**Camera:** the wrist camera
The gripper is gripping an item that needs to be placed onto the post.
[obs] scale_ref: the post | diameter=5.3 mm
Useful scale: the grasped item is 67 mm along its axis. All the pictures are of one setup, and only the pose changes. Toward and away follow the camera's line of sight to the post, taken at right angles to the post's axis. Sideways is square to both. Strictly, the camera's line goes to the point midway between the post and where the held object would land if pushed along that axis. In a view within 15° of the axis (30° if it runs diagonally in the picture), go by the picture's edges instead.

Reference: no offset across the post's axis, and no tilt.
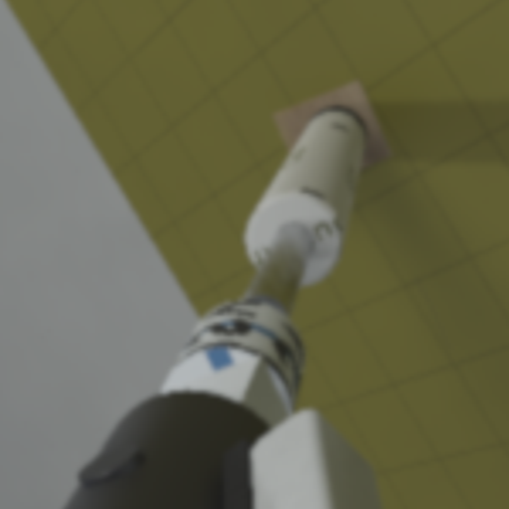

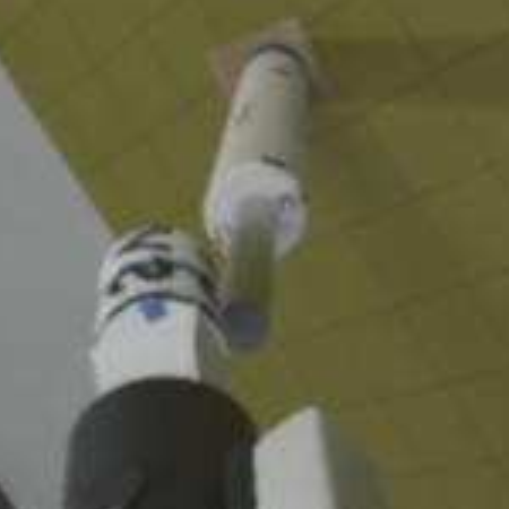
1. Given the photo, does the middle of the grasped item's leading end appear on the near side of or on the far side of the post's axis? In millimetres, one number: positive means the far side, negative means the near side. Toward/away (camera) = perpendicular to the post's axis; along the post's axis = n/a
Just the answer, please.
-3
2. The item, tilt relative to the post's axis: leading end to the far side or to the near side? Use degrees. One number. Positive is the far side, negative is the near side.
-5
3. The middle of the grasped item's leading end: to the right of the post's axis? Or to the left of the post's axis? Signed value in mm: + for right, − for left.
-8
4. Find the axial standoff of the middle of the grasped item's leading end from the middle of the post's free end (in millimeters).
1

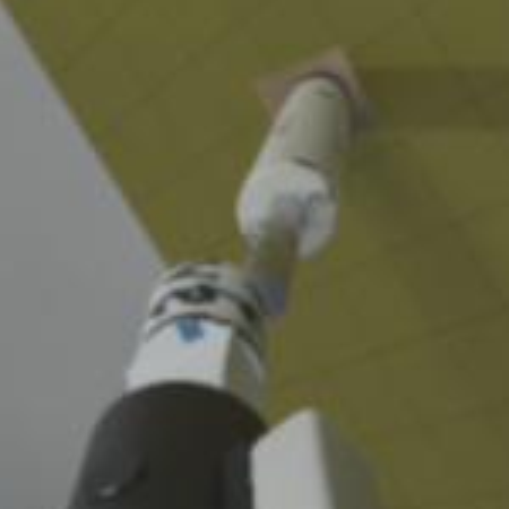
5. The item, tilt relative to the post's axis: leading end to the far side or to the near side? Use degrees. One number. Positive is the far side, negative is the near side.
-3
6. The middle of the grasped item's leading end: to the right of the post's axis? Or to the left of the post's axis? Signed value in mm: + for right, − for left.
-4
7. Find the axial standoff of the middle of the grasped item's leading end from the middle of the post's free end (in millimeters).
9

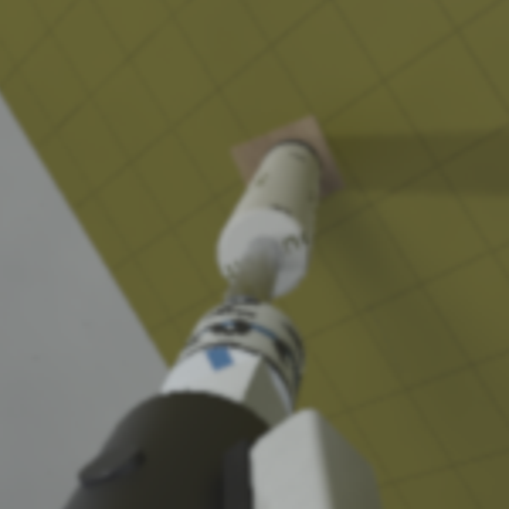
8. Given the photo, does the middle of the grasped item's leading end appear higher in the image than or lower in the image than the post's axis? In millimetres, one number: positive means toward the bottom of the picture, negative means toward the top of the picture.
-1
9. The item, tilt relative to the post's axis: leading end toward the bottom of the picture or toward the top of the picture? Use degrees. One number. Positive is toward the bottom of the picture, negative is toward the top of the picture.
-3
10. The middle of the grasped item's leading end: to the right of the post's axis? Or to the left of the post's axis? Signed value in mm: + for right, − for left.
2
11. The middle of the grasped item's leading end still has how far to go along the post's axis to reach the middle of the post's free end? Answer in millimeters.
Hard to tell from nearly end-on: about 12 to 26 mm. A look from the side would settle it.

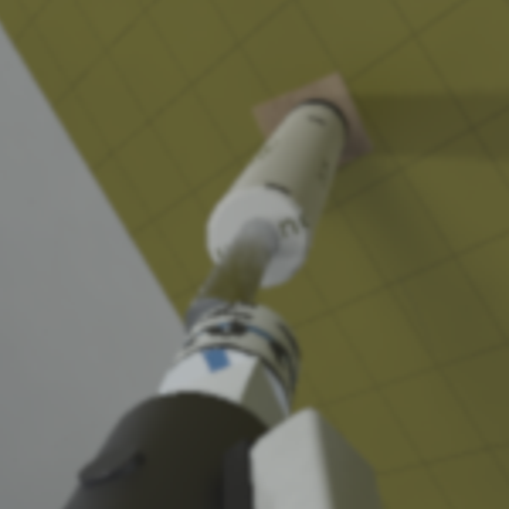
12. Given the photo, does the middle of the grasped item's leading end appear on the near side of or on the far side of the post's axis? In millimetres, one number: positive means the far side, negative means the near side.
1
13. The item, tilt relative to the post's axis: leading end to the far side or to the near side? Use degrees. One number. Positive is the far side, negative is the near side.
1
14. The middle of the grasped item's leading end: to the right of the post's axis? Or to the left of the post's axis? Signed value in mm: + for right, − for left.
4
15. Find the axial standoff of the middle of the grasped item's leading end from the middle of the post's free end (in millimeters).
2

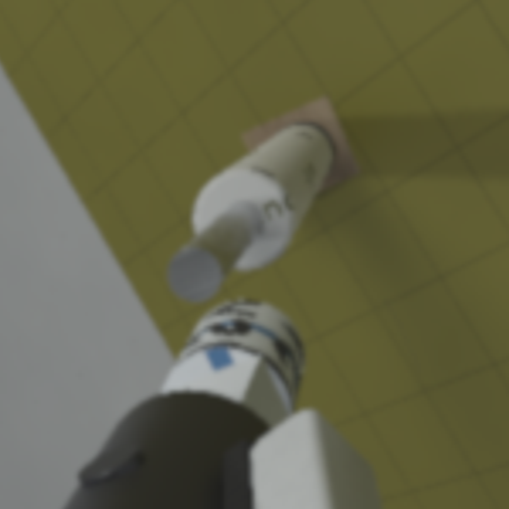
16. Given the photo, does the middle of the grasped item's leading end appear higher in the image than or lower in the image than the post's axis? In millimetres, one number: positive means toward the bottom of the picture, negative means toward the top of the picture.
7
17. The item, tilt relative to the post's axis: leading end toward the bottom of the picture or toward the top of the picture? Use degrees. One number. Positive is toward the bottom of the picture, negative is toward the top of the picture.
-4
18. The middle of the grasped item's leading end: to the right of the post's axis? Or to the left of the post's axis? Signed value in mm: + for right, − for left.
6
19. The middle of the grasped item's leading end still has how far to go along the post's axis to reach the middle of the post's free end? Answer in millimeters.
Hard to tell from nearly end-on: about 0 to 10 mm. A look from the side would settle it.

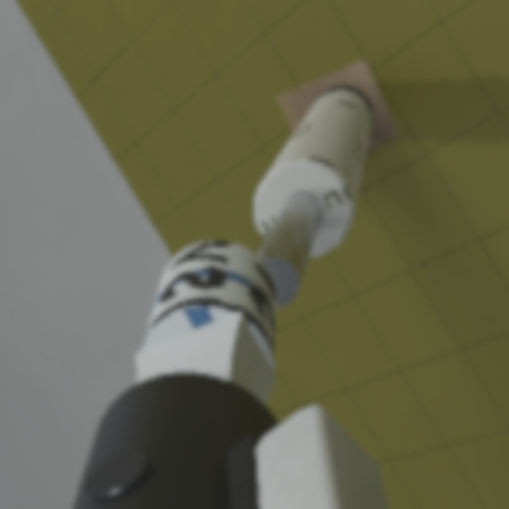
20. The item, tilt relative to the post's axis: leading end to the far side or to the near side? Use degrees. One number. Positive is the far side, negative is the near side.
-6
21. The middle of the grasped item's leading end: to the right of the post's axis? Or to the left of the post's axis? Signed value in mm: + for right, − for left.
-4
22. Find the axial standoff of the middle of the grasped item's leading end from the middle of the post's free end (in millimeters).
9

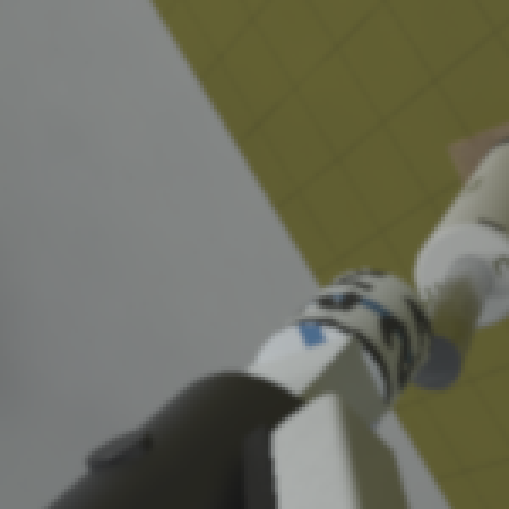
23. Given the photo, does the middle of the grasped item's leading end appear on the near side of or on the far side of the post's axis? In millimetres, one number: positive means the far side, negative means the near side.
-2
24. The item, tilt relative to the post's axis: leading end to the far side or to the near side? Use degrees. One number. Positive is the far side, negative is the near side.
-9
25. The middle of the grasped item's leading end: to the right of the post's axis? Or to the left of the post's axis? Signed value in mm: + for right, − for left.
-6
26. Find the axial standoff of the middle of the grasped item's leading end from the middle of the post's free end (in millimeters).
4
